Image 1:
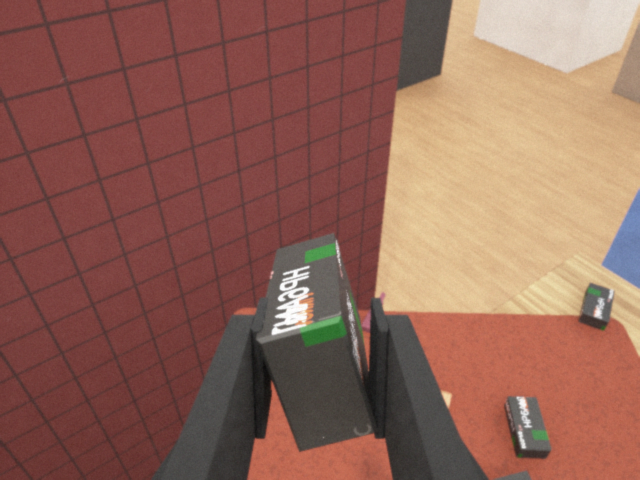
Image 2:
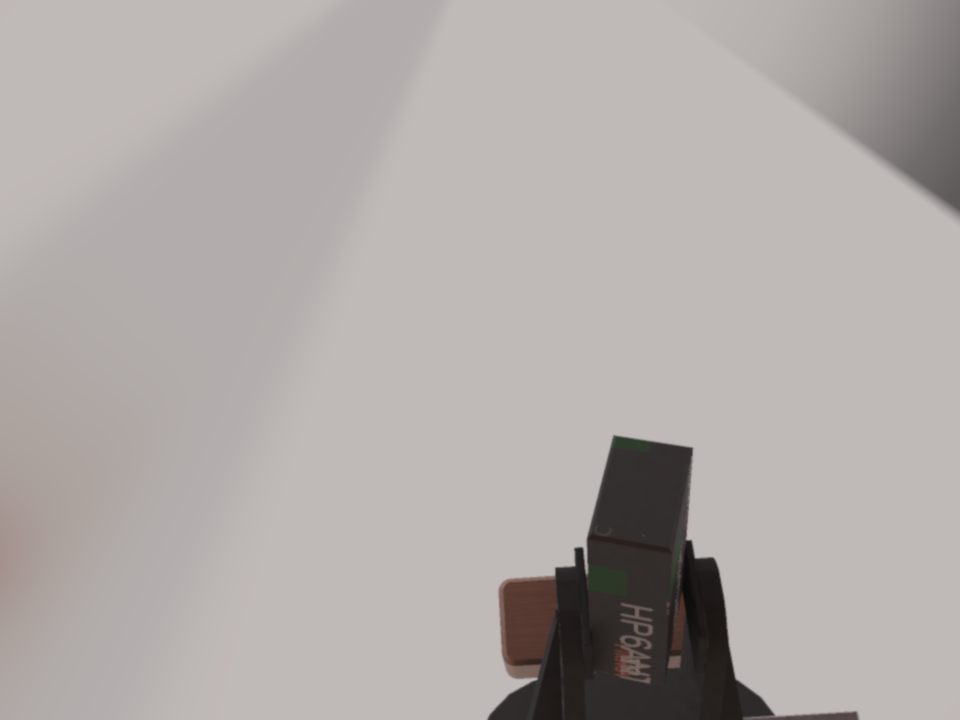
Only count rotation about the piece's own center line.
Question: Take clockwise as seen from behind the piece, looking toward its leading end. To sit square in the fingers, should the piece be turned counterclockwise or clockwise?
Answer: Clockwise
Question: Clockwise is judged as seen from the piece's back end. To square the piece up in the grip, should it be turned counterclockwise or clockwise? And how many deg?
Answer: Clockwise, 16.9°
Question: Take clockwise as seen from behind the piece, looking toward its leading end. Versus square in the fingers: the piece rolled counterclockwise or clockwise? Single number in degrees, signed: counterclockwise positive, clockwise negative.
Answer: +16.9
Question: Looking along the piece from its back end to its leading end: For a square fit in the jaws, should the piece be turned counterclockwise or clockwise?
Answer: Clockwise
